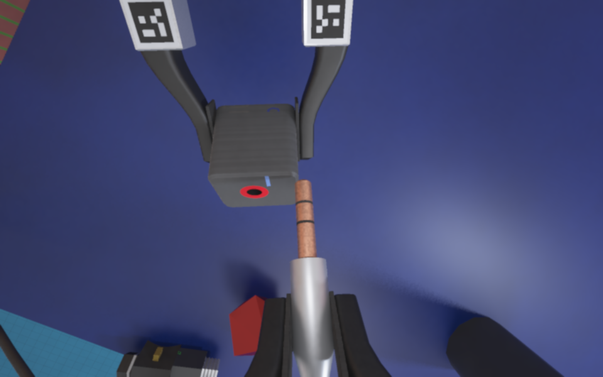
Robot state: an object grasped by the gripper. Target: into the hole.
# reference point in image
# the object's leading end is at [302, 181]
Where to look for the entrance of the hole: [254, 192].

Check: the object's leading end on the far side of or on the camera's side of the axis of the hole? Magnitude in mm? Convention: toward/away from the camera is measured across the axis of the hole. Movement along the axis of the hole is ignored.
camera's side, 17 mm
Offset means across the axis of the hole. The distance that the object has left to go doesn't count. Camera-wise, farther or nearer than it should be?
Nearer
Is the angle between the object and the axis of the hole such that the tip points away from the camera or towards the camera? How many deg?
towards, 0.7°
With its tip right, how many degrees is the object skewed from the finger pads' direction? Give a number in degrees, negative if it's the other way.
-0.2
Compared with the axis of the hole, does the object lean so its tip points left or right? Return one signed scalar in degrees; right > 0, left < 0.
-0.2
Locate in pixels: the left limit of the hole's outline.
[246, 192]
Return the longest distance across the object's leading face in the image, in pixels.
11 px
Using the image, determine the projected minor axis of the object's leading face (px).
5 px
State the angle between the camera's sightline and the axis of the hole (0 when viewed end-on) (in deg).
64.0°
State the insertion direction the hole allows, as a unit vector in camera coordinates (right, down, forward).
[-0.05, -0.89, 0.45]
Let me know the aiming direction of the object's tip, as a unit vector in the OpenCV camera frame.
[-0.05, -0.90, 0.44]
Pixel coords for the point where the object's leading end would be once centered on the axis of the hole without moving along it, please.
[254, 200]
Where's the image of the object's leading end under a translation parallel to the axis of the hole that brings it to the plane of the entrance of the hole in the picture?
[302, 172]
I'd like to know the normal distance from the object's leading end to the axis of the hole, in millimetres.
26 mm
